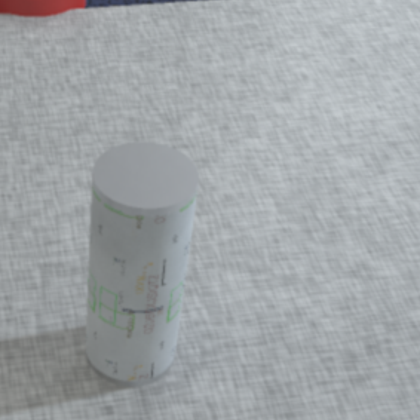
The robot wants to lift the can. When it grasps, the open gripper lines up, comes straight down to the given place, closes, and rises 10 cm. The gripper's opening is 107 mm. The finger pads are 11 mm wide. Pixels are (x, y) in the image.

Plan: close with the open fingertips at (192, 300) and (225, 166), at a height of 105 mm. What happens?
The fingers miss it, and close on air.
